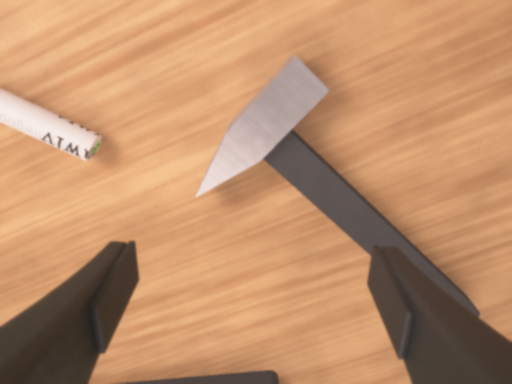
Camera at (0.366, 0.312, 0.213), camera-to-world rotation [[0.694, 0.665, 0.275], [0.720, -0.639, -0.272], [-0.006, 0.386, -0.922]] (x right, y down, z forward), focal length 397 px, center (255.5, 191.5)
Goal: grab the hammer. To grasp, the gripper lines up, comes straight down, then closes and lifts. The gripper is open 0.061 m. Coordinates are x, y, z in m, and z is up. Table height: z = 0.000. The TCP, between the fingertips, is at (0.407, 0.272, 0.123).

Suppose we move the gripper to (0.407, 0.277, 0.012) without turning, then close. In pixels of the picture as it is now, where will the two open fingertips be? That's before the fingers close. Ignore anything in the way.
(204, 136) and (321, 138)

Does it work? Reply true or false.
true
